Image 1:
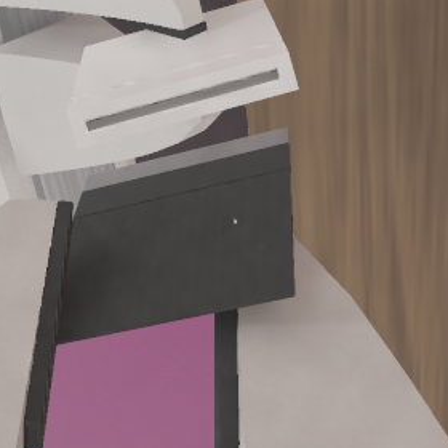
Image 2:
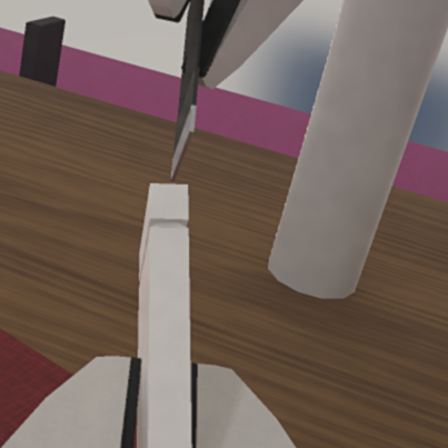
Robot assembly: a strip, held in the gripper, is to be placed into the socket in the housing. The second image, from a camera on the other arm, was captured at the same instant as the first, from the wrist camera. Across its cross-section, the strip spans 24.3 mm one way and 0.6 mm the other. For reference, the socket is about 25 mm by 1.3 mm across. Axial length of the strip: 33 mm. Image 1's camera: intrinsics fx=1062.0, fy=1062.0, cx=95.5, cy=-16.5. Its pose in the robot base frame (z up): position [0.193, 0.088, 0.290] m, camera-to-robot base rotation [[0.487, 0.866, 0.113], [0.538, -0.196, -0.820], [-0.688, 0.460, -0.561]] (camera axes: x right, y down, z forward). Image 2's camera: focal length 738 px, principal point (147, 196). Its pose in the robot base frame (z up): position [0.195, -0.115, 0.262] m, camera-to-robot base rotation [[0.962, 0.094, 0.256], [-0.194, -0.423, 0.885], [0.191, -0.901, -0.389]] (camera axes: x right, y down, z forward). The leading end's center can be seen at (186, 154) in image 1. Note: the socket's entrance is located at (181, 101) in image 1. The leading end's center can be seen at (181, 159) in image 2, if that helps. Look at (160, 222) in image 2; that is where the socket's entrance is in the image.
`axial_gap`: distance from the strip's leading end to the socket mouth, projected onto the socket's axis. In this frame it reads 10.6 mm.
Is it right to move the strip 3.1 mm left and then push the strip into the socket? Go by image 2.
No. Tilt the strip's tail end 5° left and 7° to the far side, pivoting on its leading end. Then make that move, and push it straight in.
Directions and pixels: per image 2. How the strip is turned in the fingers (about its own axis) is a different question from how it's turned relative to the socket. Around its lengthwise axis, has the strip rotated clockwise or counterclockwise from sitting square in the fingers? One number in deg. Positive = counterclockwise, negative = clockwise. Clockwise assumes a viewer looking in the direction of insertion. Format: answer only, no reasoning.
+23
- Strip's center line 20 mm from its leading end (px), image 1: (171, 245)
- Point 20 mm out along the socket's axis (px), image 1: (185, 156)
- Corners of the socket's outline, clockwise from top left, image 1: (84, 122), (277, 69), (280, 79), (88, 132)
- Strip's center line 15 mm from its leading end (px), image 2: (189, 72)
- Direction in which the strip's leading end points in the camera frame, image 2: [-0.10, 0.96, -0.28]
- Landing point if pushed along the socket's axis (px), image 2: (181, 222)
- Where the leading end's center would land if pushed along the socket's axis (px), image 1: (184, 125)
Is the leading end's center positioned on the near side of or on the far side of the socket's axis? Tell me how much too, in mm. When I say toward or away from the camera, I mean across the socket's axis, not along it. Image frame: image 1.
Far side, 3.1 mm
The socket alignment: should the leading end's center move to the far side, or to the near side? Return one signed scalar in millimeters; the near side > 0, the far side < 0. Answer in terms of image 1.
+3.1
